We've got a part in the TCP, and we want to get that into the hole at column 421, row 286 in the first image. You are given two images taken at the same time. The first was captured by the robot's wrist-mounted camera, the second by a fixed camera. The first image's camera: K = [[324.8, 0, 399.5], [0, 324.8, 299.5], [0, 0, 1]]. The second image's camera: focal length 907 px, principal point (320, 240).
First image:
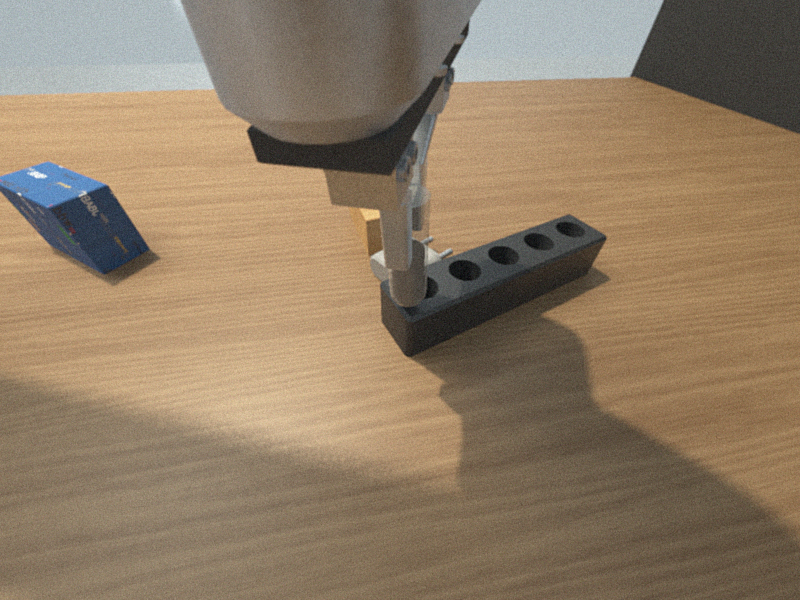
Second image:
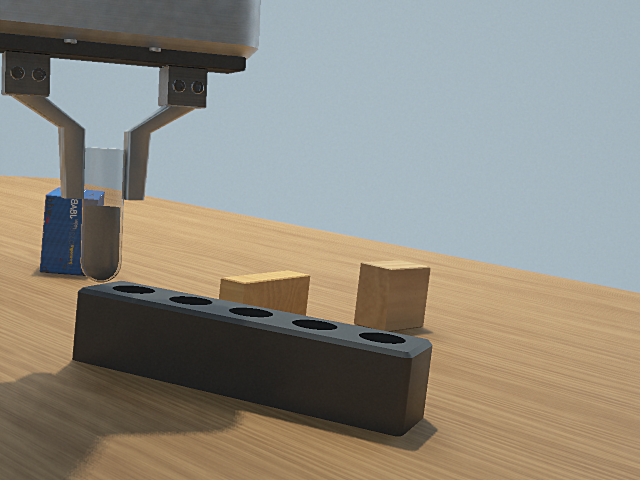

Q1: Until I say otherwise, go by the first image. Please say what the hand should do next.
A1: Swing the part's rear end 2° right and 2° to the far side, pivoting on its tip. Move the part 0.60 cm right and 1.28 cm to the far side. Then slide it straight in.
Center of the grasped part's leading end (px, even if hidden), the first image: (408, 300)
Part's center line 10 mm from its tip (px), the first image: (408, 286)
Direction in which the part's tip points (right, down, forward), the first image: [0.03, 0.67, 0.74]
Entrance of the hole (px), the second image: (133, 289)
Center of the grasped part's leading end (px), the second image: (100, 281)
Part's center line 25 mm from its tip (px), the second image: (102, 223)
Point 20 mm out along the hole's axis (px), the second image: (138, 243)
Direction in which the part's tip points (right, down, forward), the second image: [-0.06, 0.99, 0.10]
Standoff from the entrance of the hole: 0.21 cm
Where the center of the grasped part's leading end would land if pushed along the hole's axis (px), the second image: (100, 286)
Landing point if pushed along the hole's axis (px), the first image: (408, 303)
